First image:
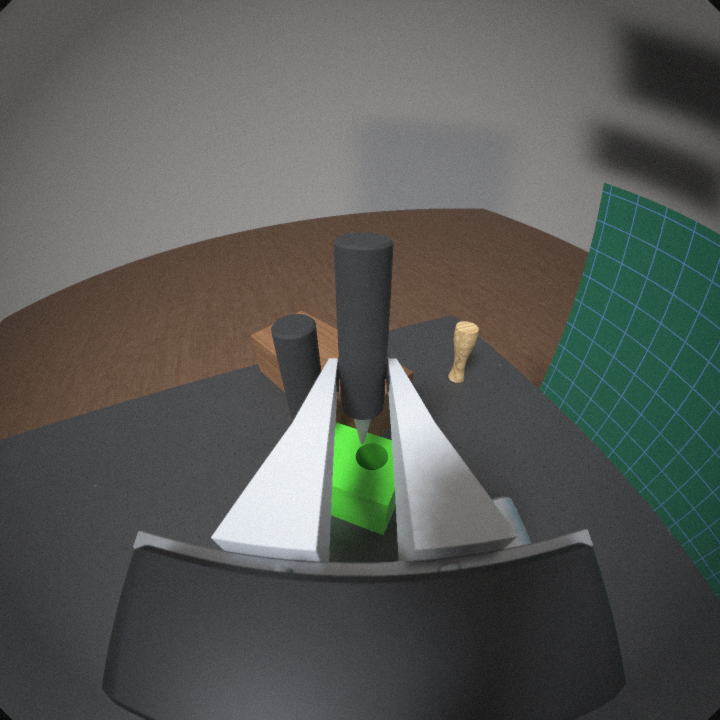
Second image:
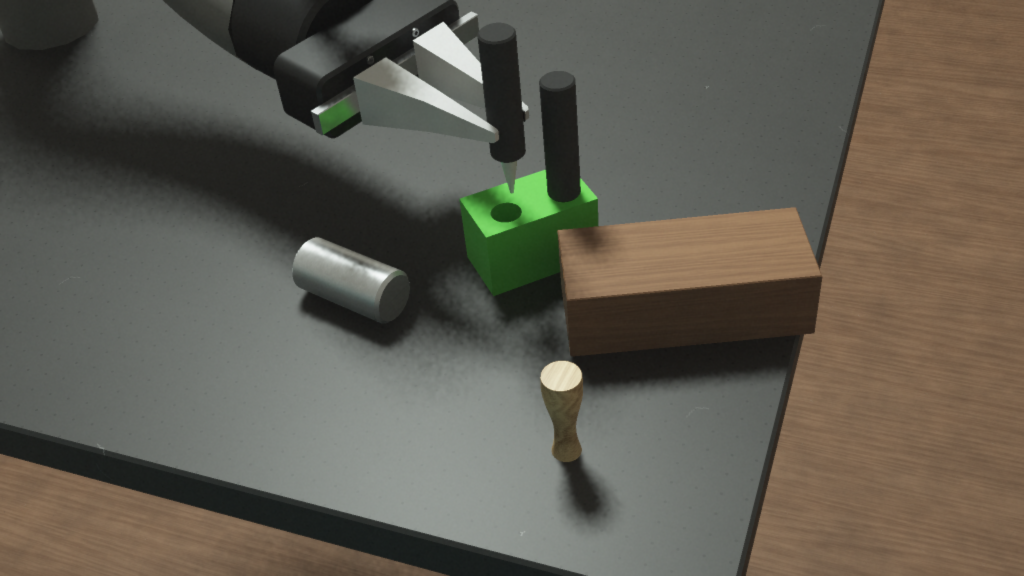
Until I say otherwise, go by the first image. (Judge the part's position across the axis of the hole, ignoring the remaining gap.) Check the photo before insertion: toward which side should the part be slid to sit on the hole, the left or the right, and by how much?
The right, 5 mm
